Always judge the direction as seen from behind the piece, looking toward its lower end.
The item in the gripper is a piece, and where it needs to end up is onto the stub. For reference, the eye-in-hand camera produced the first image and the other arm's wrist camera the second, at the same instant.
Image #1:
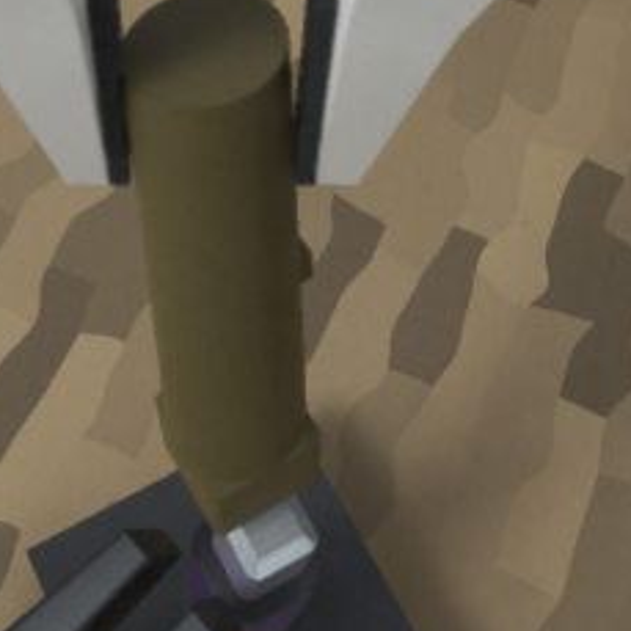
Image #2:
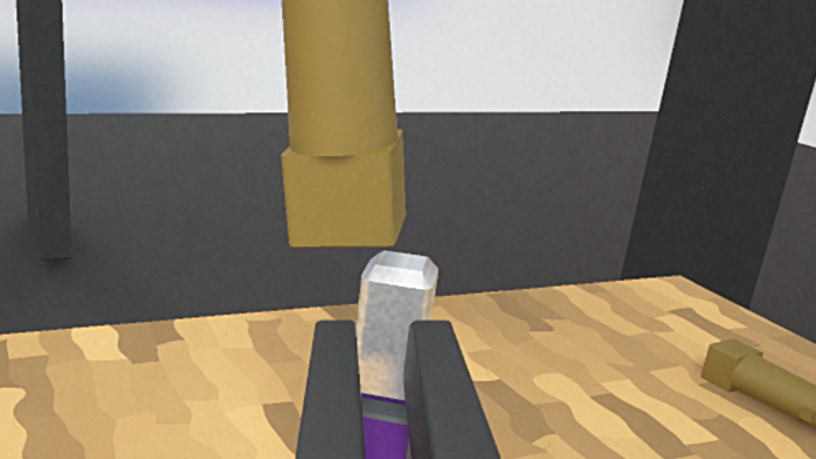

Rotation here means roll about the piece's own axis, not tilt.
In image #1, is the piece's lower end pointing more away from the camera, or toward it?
Away
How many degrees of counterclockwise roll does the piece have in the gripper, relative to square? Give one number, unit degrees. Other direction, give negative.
30
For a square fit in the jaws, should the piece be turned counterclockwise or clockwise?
Clockwise
